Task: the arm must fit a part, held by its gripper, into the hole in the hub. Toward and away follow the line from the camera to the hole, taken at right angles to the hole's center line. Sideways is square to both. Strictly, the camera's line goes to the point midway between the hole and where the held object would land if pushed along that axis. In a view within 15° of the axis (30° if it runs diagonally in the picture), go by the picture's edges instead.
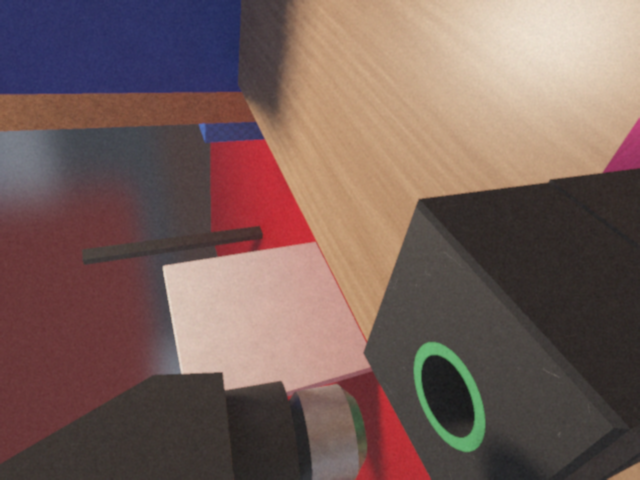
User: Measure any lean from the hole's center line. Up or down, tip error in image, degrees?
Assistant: Down 7°

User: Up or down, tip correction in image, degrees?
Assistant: Up 7°

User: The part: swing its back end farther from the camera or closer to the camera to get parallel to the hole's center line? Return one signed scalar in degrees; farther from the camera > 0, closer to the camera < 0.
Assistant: -6

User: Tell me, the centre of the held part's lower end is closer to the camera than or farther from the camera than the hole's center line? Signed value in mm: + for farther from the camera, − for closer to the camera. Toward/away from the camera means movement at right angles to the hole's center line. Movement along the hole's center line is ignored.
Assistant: +0.9
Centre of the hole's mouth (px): x=445, y=395
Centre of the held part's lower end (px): x=356, y=427
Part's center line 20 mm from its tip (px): x=257, y=447
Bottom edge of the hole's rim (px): x=463, y=437
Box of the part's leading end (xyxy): [346, 395, 366, 461]
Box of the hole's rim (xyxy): [421, 354, 474, 437]
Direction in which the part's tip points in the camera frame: [0.97, -0.09, 0.24]
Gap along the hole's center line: 22.2 mm
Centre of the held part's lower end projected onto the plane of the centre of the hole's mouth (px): x=444, y=396
